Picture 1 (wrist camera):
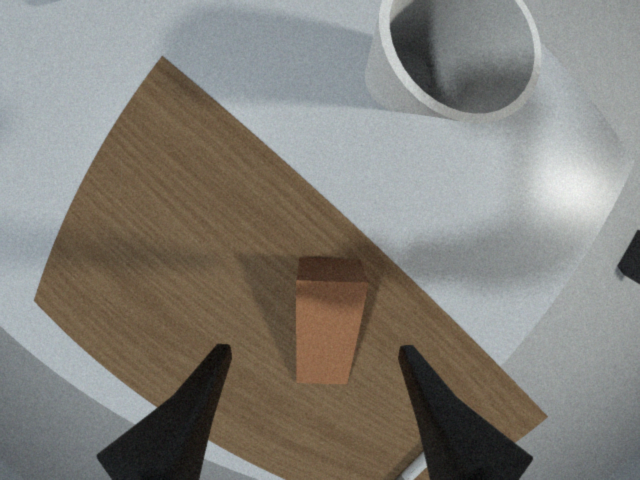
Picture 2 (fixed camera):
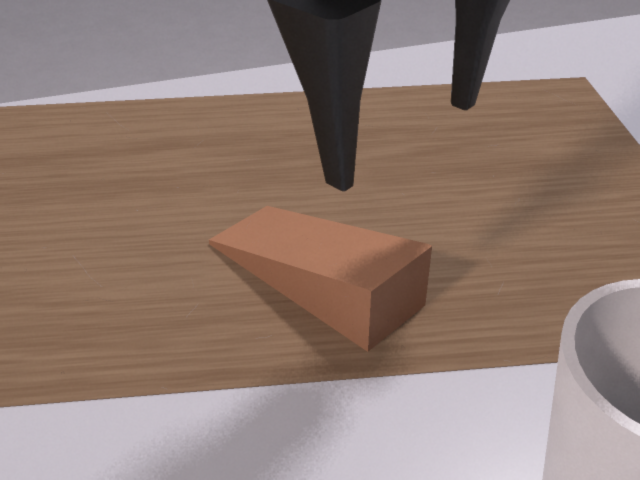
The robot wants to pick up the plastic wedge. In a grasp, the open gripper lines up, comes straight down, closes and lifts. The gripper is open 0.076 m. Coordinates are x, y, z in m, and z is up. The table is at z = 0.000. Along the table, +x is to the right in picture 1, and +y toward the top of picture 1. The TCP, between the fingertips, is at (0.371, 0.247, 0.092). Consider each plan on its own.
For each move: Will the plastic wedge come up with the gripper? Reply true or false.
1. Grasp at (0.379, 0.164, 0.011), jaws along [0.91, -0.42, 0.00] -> false
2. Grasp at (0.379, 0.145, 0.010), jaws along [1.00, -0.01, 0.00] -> false
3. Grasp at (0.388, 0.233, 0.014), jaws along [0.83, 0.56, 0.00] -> false
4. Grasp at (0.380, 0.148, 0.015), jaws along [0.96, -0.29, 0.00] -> false
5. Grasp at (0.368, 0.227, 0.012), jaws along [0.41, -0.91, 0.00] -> false
